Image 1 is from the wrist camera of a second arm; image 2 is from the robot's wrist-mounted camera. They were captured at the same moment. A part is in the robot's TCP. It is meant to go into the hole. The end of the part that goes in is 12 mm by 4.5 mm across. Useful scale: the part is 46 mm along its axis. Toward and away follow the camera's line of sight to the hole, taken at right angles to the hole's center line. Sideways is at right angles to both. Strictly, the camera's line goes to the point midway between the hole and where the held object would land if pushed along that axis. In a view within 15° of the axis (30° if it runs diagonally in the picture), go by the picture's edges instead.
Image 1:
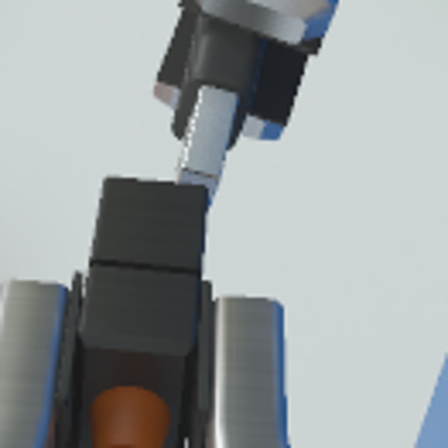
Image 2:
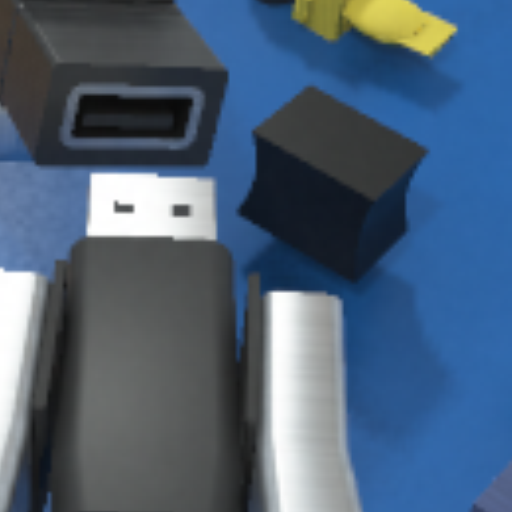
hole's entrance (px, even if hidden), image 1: [151, 248]
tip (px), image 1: [191, 201]
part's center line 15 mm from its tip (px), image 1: [215, 95]
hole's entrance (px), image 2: [132, 116]
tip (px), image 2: [151, 194]
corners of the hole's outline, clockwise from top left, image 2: [79, 94], [194, 97], [184, 139], [70, 137]
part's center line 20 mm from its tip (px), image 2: [149, 327]
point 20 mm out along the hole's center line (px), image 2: [201, 222]
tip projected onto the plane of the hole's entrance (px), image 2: [124, 151]
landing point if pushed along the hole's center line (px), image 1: [186, 251]
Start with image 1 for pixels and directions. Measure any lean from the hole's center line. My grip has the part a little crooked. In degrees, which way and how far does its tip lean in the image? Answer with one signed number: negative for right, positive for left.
6.0°
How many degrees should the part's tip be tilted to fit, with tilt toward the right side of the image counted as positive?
6.0°
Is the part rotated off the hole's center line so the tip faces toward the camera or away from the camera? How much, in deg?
away, 18.5 degrees
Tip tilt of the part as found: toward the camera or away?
As found, the tip is tilted 18.5° away from the camera.
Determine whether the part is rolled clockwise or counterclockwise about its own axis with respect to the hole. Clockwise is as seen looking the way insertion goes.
counterclockwise
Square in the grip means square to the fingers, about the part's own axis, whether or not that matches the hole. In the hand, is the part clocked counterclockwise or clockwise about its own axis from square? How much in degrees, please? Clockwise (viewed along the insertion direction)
0.0 degrees
